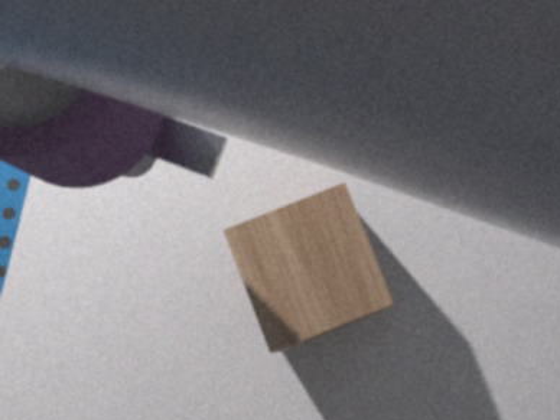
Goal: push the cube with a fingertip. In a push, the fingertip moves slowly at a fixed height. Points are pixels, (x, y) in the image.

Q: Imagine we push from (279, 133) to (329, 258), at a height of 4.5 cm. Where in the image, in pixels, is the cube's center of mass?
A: (311, 271)

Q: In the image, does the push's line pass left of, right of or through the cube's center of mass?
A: Right of it

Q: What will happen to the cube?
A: It slides, and turns clockwise by about 35° (seen from above).
